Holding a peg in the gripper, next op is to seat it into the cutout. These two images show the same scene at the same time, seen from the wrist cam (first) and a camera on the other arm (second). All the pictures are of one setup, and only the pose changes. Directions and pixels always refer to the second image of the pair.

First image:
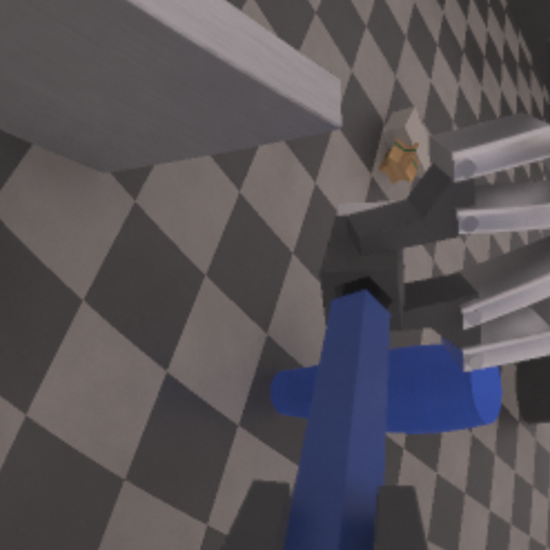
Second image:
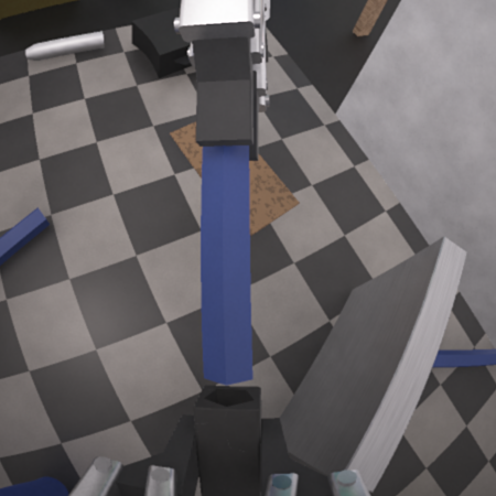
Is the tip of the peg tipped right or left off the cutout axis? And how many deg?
0 degrees
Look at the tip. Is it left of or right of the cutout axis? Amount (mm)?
0.1 mm right
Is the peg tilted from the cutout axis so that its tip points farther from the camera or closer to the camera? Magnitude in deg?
1 degree farther
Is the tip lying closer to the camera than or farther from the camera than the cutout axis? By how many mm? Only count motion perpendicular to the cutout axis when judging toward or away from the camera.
0.2 mm farther

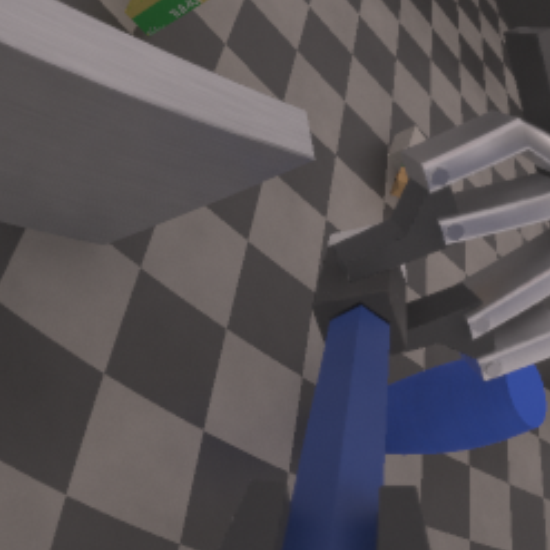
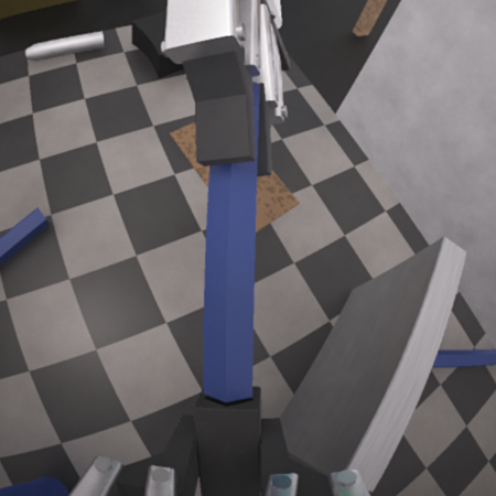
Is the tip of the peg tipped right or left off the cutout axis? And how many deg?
2 degrees left
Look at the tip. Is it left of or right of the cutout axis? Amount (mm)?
0.1 mm left
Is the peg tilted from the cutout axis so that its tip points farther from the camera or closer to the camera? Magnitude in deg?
1 degree farther
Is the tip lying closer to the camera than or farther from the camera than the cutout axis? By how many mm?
0.1 mm closer

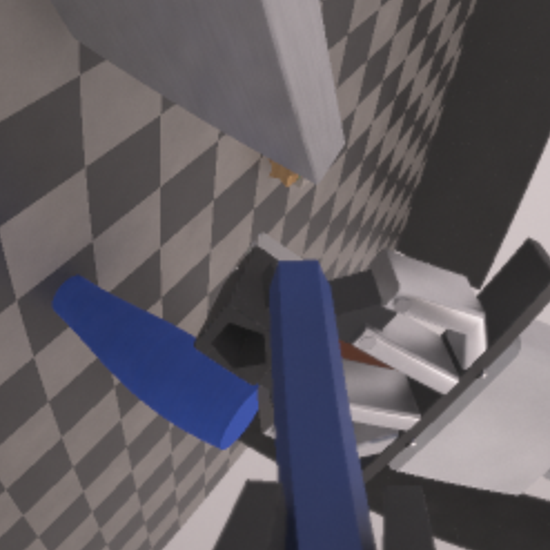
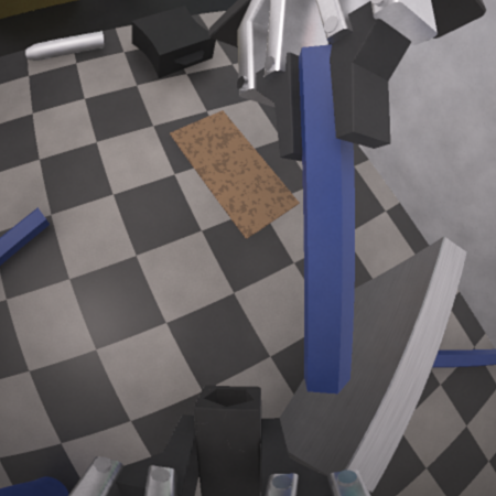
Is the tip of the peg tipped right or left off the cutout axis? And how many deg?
0 degrees
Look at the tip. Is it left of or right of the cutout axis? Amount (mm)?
28.0 mm right
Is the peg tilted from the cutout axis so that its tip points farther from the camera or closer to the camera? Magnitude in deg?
13 degrees farther
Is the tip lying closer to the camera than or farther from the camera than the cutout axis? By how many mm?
1.1 mm farther
